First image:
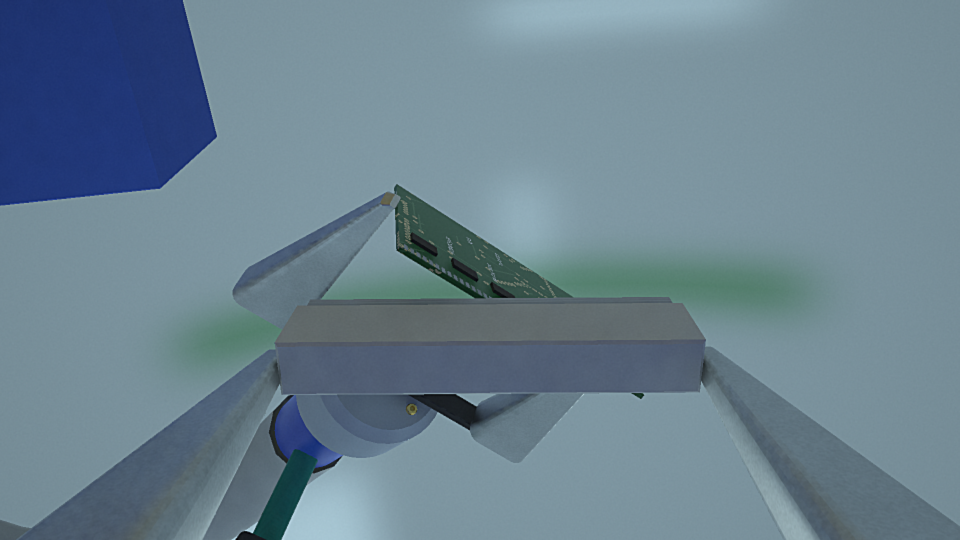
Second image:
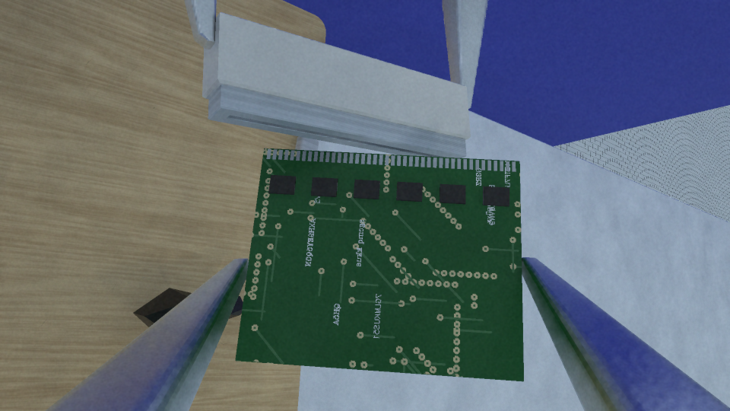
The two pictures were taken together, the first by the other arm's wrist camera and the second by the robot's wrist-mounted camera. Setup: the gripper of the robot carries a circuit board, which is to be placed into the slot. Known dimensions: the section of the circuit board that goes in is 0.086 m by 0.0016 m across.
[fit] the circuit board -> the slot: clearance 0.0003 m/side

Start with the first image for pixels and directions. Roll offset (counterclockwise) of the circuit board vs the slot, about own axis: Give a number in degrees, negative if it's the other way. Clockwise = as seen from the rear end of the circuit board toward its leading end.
36

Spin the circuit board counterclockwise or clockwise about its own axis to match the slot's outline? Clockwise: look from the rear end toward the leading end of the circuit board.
Clockwise

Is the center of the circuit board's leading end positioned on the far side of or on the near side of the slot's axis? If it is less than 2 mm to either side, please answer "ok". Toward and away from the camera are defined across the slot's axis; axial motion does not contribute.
Far side

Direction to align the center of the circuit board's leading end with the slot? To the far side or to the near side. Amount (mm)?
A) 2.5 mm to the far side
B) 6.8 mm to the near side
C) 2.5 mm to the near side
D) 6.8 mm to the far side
B

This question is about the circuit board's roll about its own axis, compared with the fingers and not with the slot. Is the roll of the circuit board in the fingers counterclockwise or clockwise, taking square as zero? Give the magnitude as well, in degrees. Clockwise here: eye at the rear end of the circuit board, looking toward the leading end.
0°

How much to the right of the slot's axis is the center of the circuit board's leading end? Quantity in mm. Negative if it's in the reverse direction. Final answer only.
10.5

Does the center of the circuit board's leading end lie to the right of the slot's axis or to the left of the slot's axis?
Right

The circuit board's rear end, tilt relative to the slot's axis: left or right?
Left

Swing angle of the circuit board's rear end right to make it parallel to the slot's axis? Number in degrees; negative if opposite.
8
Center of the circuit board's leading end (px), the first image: (528, 327)
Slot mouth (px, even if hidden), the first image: (489, 316)
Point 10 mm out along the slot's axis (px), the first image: (489, 301)
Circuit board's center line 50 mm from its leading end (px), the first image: (501, 266)
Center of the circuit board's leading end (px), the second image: (390, 155)
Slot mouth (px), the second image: (353, 140)
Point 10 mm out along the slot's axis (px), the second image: (353, 169)
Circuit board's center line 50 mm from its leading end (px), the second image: (381, 304)
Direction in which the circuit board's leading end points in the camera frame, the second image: [0.07, -0.95, 0.30]
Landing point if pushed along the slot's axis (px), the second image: (389, 140)
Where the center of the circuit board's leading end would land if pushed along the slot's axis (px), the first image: (529, 336)
